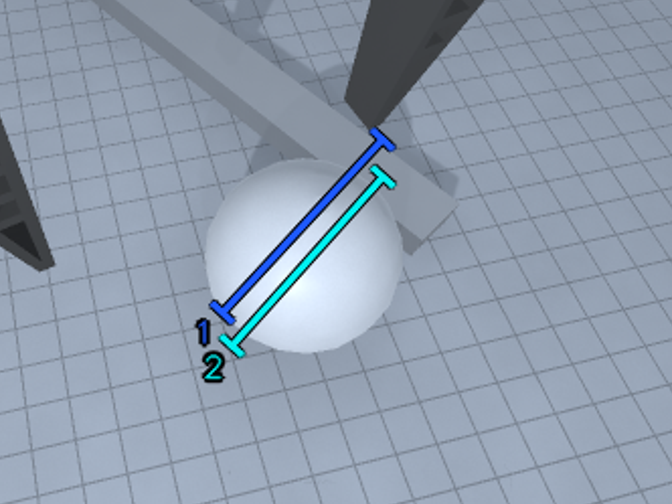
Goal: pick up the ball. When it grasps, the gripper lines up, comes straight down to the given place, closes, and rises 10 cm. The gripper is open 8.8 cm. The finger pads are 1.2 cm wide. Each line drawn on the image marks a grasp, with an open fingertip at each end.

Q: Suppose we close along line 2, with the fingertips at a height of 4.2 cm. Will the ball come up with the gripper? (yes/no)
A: yes
